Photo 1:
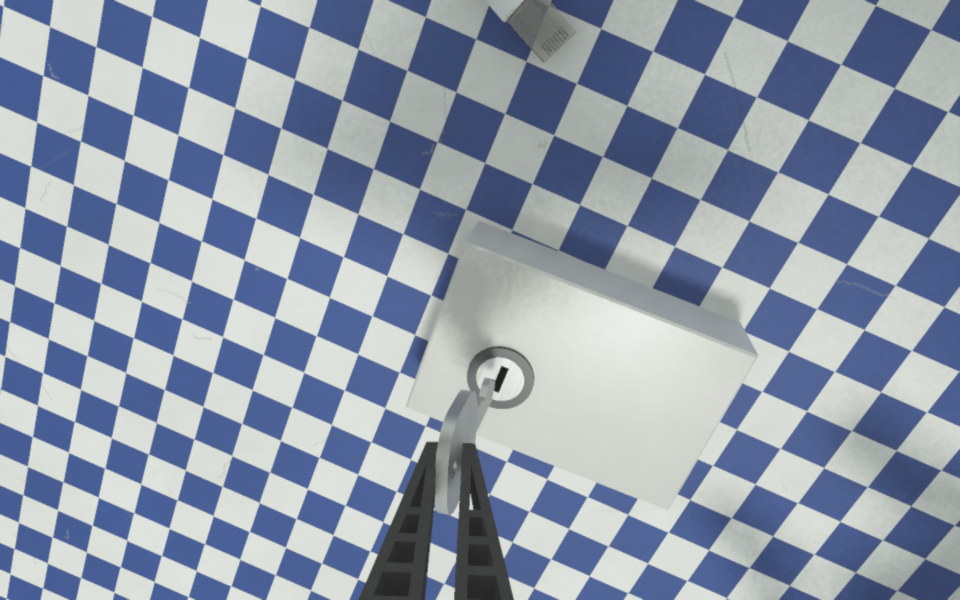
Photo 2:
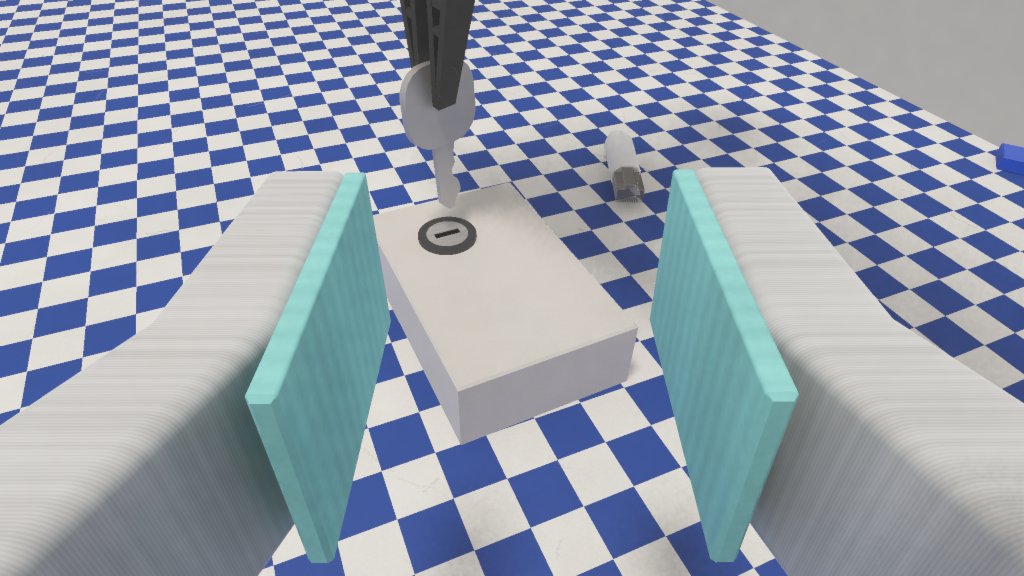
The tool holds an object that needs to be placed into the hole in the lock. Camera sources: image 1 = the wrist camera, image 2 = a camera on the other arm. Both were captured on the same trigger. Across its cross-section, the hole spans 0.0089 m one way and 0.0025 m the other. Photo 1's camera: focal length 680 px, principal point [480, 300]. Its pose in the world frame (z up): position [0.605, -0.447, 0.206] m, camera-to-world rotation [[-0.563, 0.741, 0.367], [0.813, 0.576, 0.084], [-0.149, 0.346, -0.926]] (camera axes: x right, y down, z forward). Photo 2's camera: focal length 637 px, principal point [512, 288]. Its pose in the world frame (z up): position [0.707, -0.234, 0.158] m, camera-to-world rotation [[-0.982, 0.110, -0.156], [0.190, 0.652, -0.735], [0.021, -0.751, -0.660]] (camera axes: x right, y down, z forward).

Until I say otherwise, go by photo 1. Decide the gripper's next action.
Tilt the object's back end 5° to the right, pivoting on its tip. Roll it 17° clockwise, as seen from its back end. Shift the object 2 mm to the right and 3 mm further from the camera. Then push it straight in.

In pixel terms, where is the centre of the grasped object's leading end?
[491, 382]

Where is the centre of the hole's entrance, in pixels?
[500, 379]

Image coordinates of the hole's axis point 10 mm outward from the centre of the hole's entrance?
[495, 395]

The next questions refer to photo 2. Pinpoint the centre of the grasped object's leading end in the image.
[450, 206]

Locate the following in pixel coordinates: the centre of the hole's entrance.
[447, 233]

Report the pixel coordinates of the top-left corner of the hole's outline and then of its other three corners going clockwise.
[433, 234], [457, 228], [460, 232], [436, 238]

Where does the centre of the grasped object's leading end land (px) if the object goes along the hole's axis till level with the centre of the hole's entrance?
[451, 227]

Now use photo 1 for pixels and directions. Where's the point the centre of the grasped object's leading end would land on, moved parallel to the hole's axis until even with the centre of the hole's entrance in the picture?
[495, 368]

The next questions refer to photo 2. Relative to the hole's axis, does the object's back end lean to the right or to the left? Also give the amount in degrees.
3° left

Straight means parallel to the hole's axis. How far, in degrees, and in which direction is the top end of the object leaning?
3° to the left
